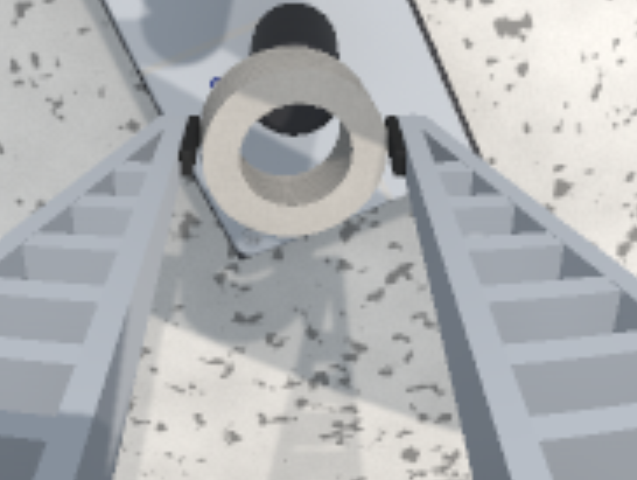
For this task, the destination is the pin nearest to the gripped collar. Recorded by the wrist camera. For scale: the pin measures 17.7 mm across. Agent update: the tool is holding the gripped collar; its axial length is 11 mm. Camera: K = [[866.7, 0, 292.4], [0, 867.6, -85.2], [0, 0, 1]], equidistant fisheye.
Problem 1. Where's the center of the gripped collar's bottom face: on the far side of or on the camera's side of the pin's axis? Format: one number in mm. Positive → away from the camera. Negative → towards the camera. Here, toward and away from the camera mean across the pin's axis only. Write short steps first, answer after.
Leading end at (287, 128), pin at (293, 94)
Gap along the axis ≈ 2.3 mm
Pushed straight on, it lands at (287, 123)
Its miss has a component of 29.6 px away from the camera
Scale that way ≈ 5.28 px/mm
Offset = 29.6 / 5.28 = 5.6 mm
Answer: +5.6
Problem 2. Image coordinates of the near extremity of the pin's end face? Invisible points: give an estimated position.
(294, 57)
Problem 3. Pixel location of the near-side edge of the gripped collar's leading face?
(289, 46)
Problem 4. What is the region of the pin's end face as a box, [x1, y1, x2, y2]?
[254, 57, 332, 129]
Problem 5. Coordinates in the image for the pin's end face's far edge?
(292, 129)
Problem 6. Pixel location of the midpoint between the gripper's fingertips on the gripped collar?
(292, 128)
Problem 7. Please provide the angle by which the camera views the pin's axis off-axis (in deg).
21 deg
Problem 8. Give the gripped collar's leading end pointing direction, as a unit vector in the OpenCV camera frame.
[-0.14, -0.17, 0.97]
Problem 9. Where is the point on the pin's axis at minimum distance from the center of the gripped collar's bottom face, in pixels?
(293, 98)
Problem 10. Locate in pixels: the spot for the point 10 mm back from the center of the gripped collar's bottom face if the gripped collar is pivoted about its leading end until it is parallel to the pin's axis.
(286, 152)
